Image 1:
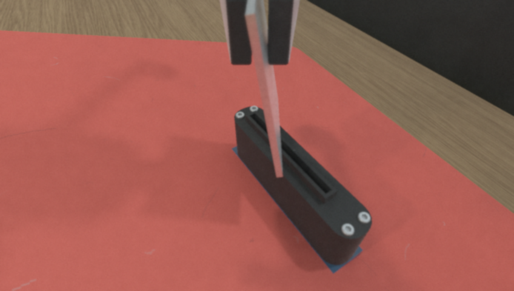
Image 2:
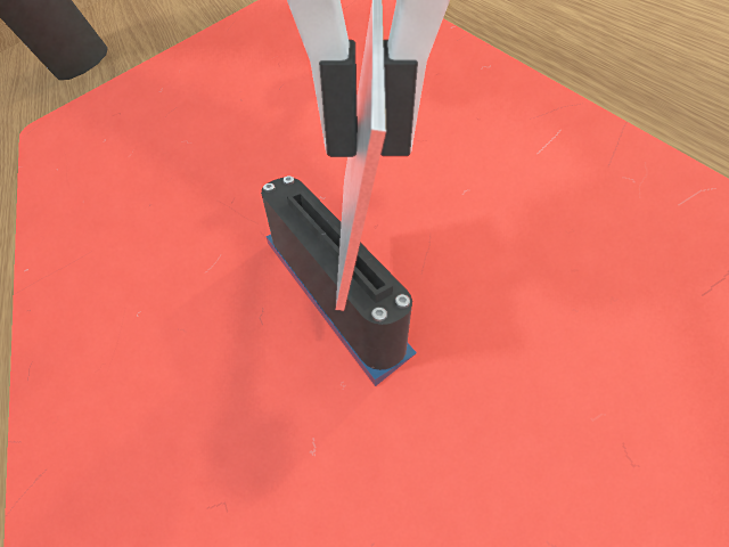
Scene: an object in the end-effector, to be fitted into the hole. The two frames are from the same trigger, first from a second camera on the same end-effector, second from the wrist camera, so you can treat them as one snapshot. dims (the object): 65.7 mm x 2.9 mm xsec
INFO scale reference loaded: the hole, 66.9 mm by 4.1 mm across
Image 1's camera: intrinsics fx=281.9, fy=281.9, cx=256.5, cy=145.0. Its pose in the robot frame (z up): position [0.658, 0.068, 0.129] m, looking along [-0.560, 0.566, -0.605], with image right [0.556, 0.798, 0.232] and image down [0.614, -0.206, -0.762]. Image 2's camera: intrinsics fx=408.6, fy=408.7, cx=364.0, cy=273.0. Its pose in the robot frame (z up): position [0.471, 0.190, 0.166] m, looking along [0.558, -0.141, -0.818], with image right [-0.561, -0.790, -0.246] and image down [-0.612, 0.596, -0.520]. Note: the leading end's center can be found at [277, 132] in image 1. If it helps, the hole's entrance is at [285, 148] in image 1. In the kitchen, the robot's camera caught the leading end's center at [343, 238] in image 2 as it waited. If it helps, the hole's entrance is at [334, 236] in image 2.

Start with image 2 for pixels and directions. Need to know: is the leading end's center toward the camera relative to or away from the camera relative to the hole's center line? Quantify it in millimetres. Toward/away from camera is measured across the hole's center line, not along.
toward, 7.5 mm
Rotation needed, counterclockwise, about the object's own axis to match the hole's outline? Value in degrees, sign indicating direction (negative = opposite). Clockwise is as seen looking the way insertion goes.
34.5
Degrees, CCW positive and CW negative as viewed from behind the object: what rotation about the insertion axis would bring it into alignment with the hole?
34.5°
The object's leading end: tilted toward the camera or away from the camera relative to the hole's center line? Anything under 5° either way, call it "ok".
away
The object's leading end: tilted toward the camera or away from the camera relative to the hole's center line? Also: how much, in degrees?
away, 6.9°
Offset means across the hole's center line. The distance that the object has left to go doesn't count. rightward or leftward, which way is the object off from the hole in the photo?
rightward
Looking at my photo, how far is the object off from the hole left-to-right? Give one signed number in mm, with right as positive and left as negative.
+3.9 mm
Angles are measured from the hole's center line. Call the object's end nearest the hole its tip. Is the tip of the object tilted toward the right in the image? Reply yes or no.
no
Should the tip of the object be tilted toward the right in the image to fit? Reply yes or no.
yes
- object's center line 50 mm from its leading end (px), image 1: [262, 42]
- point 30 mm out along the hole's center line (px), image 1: [290, 105]
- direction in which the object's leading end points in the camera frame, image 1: [0.17, 0.73, 0.66]
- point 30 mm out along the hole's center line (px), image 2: [328, 174]
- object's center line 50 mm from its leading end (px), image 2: [364, 127]
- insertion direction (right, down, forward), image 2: [0.01, 0.67, 0.74]
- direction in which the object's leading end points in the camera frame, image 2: [-0.16, 0.58, 0.80]
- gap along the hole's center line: 5.5 mm
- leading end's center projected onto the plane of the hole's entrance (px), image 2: [344, 248]
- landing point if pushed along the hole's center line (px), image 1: [277, 138]
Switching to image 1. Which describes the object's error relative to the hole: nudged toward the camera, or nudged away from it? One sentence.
It's nudged away from the camera.
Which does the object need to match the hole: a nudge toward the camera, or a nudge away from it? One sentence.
It needs a nudge toward the camera.
